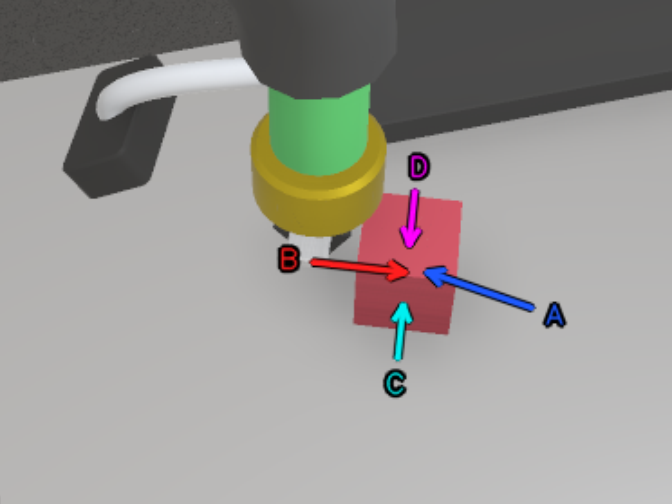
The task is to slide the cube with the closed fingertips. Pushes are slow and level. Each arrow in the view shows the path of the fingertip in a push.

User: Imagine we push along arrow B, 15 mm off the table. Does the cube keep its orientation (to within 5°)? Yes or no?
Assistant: Yes
